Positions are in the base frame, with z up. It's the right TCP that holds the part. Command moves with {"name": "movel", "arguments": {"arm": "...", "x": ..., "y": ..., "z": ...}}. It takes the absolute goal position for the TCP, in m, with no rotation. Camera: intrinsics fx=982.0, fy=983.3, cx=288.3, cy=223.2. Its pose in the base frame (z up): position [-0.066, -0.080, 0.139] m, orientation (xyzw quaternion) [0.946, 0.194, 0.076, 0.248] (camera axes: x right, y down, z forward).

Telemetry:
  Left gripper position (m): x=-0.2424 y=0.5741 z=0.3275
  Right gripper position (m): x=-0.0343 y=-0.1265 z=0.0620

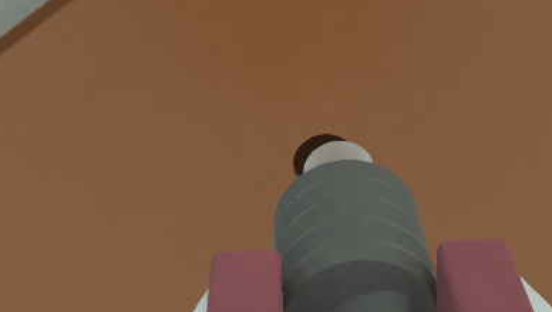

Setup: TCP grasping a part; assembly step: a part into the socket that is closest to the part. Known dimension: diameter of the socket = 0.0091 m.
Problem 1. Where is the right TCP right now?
x=-0.0343 y=-0.1265 z=0.0620
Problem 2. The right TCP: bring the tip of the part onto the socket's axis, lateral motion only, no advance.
{"name": "movel", "arguments": {"arm": "right", "x": -0.0313, "y": -0.1336, "z": 0.0620}}
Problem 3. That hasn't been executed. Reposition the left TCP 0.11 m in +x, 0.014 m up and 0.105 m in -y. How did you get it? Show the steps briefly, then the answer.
Now at x=-0.2424 y=0.5741 z=0.3275
Move by x=0.1100 y=-0.1050 z=0.0140
x: -0.2424 + 0.1100 = -0.1324
y: 0.5741 - 0.1050 = 0.4691
z: 0.3275 + 0.0140 = 0.3415
Final answer: {"name": "movel", "arguments": {"arm": "left", "x": -0.1324, "y": 0.4691, "z": 0.3415}}
